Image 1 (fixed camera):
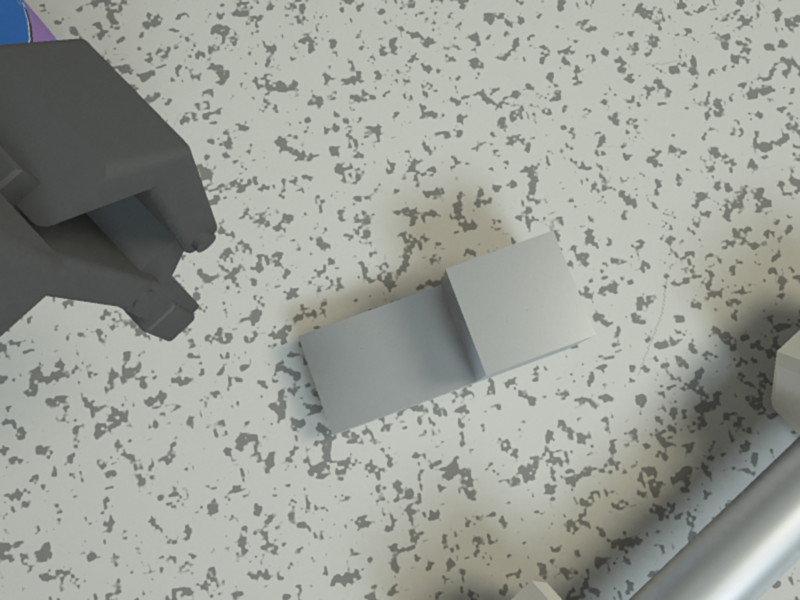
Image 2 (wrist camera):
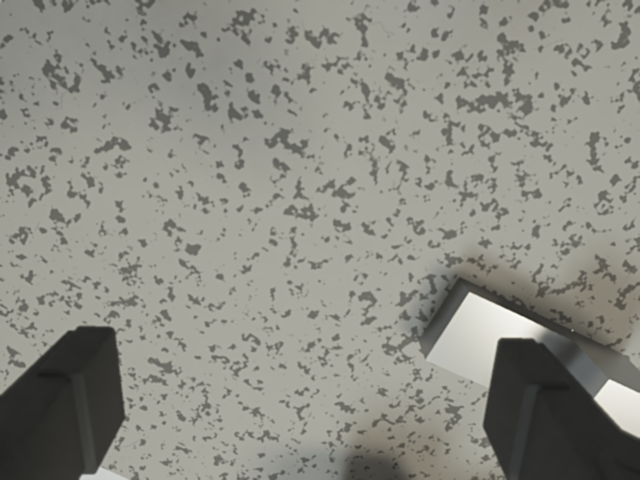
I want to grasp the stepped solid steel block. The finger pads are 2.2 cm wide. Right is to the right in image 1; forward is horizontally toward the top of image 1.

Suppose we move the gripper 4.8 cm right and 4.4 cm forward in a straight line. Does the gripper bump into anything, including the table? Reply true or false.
false
